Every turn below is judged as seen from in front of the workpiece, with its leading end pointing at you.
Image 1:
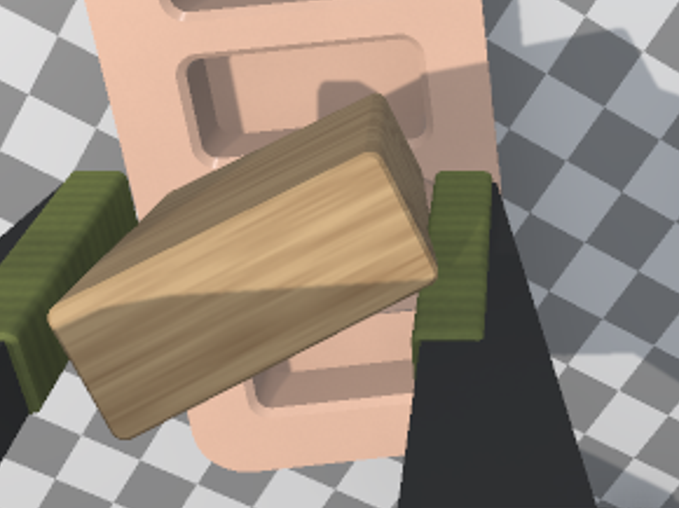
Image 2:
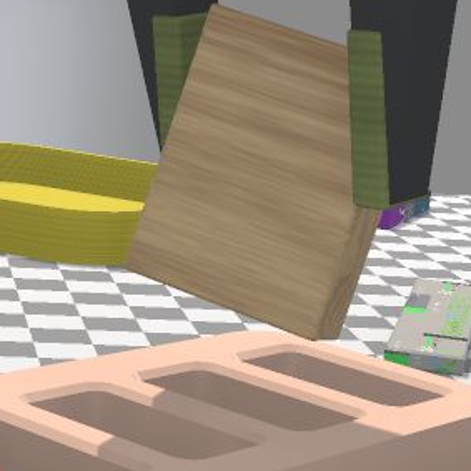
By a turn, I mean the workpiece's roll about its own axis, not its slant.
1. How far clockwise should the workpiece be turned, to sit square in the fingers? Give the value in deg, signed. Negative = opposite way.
-25.3
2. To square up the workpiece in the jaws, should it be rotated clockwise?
No
